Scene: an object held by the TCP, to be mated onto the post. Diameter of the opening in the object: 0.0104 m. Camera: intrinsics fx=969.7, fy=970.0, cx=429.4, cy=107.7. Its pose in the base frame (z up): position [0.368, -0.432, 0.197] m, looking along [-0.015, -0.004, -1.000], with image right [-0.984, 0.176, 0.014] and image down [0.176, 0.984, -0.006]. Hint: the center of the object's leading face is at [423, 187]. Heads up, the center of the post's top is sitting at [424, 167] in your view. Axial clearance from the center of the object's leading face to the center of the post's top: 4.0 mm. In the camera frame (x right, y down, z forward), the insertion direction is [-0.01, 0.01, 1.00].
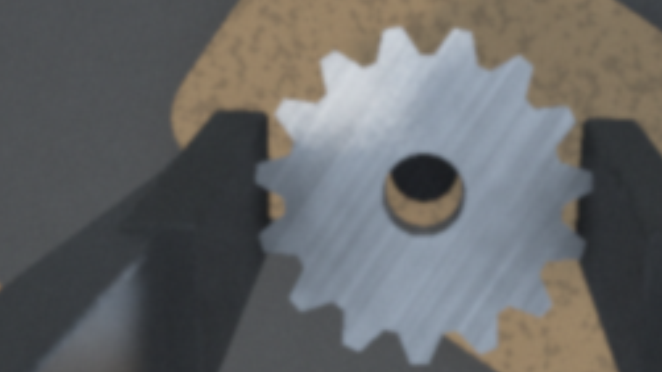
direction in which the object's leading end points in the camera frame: [0.00, 0.01, 1.00]

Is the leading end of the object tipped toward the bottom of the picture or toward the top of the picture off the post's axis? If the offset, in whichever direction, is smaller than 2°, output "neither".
neither

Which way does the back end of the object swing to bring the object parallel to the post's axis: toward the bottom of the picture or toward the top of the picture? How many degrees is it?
0°
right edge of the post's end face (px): [459, 167]

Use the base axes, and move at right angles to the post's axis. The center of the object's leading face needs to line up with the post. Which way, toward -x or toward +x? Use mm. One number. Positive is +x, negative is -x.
-0.5
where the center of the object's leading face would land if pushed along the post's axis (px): [423, 185]

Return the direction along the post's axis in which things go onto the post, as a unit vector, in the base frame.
[0.00, 0.00, -1.00]

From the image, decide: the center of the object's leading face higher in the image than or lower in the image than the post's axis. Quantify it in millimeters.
2.4 mm lower

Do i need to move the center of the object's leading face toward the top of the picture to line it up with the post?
yes
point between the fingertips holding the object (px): [424, 183]

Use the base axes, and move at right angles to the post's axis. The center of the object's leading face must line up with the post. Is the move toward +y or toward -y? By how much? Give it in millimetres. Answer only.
2.4 mm -y

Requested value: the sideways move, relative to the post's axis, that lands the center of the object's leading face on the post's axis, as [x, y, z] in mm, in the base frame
[-0.5, -2.4, 0.0]

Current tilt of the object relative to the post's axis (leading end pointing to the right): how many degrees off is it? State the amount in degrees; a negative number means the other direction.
1

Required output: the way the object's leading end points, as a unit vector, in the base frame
[-0.01, 0.00, -1.00]
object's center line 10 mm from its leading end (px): [423, 193]
